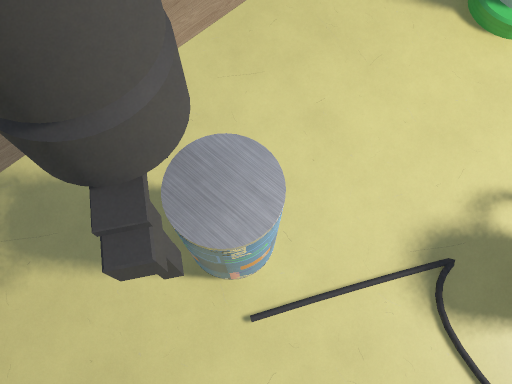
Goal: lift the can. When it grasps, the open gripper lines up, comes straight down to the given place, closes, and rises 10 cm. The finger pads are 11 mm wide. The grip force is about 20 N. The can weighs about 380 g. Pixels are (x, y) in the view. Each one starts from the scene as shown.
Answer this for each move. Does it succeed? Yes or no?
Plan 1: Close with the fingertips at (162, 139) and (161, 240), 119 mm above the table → No
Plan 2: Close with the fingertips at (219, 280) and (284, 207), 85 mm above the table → No
